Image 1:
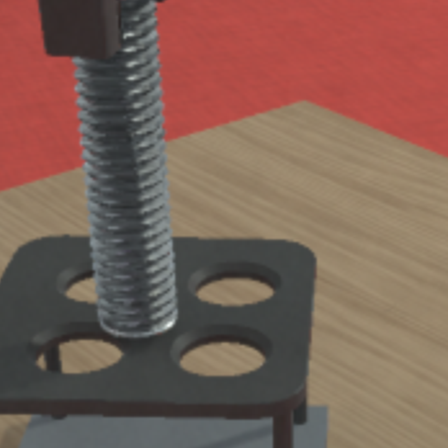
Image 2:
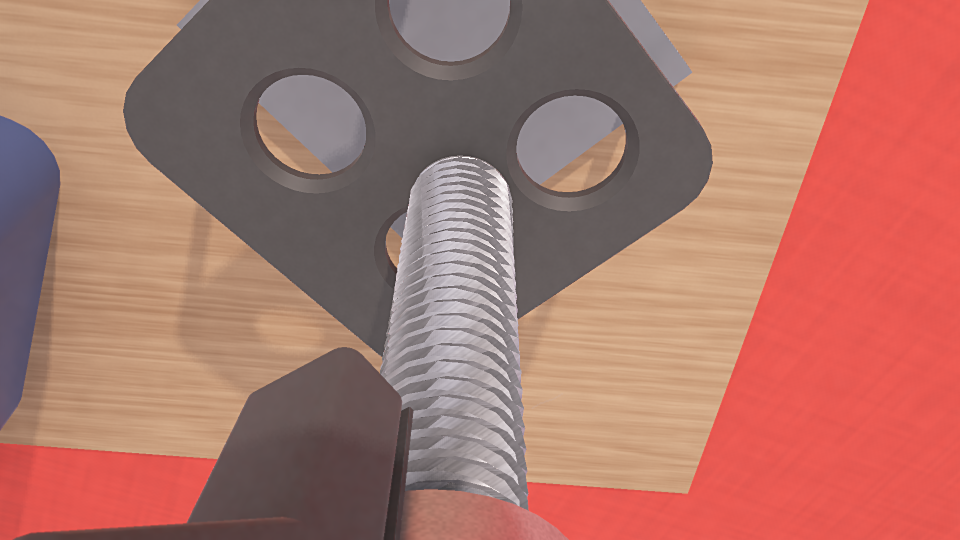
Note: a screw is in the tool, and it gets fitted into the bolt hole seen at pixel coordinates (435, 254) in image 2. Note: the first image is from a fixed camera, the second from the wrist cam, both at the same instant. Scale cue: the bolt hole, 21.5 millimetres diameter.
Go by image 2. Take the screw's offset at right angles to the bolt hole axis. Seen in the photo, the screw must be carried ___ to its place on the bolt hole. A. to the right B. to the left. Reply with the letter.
B
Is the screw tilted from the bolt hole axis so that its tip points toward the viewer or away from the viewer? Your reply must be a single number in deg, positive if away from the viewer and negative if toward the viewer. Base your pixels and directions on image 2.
0
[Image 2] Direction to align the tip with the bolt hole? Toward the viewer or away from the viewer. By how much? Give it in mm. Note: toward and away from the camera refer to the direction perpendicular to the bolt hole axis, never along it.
15.3 mm away
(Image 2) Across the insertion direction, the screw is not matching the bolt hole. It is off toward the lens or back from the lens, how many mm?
Toward the lens, 15.3 mm.
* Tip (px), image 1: [138, 320]
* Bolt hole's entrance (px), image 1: [78, 346]
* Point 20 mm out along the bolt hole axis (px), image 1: [70, 274]
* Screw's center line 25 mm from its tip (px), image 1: [130, 230]
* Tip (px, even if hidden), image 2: [461, 199]
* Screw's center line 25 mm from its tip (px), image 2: [456, 270]
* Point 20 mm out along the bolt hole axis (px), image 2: [429, 312]
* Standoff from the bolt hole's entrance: 3.3 mm
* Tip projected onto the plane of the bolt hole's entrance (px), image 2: [461, 191]
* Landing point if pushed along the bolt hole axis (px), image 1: [139, 332]
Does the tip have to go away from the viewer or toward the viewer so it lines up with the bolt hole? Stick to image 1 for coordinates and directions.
Toward
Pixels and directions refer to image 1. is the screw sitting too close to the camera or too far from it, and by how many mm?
too far from the camera, 4.4 mm
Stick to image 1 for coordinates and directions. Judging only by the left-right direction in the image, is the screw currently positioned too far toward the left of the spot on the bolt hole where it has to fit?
No
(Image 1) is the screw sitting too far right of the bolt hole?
yes
